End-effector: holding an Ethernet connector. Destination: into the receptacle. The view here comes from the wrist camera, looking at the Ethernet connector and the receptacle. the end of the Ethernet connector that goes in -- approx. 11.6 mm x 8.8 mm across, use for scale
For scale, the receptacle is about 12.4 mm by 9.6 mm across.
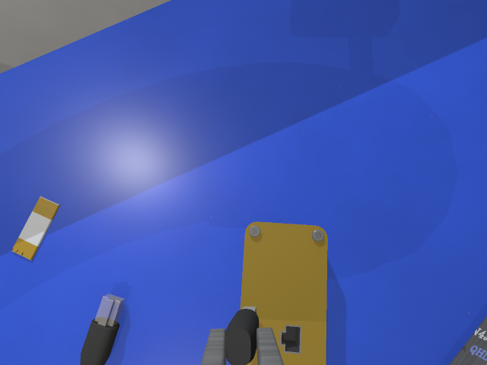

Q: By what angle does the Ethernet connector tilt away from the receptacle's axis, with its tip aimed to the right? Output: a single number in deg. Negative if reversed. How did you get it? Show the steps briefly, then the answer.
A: Tip at [250, 318]
30 mm back along its center line: [241, 338]
If it were straight, that would be at [249, 342]
The difference has a component of 6.9 px to the left
At about 2.42 px/mm, that's 6.9 / 2.42 = 2.9 mm
Its rear end leans asin(2.9 / 30) = 6° that way, so its tip points to the right
So: 6

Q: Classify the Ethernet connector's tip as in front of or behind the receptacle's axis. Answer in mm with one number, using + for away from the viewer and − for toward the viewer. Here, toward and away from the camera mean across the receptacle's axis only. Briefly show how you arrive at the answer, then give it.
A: Tip at [250, 318], receptacle at [292, 339]
Gap along the axis ≈ 5.4 mm
Pushed straight in, it lands at [250, 315]
Its miss has a component of 30.5 px toward the viewer
Scale that way ≈ 2.02 px/mm
Offset = 30.5 / 2.02 = 15.1 mm
So: -15.1

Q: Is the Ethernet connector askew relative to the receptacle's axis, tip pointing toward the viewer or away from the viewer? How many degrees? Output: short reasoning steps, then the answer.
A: Tip at [250, 318]
30 mm back along its center line: [241, 338]
If it were straight, that would be at [249, 342]
The difference has a component of 5.3 px toward the viewer
At about 2.63 px/mm, that's 5.3 / 2.63 = 2.0 mm
Its rear end leans asin(2.0 / 30) = 4° that way, so its tip points away from the viewer
So: Away, 4°
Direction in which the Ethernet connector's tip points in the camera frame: [0.15, 0.21, 0.96]
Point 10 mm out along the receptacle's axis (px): [295, 347]
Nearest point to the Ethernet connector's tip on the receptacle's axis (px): [294, 343]
